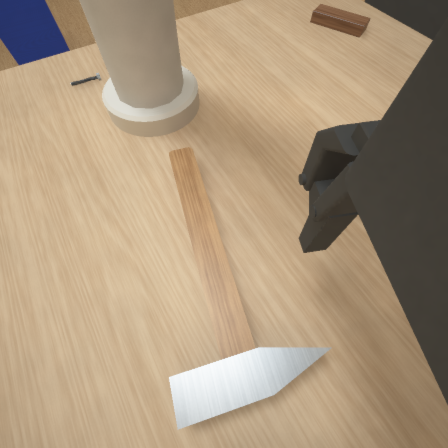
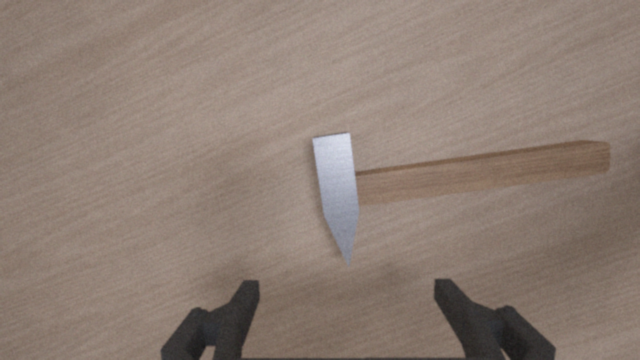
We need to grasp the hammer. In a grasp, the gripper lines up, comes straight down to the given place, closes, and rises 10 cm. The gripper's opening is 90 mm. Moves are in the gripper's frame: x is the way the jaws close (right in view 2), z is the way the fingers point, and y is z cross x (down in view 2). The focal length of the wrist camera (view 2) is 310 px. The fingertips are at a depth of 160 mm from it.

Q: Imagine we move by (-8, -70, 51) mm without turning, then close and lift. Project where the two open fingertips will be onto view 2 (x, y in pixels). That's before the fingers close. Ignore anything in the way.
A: (257, 145) and (399, 143)

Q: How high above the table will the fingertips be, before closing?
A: 9 mm

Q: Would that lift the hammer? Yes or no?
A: Yes
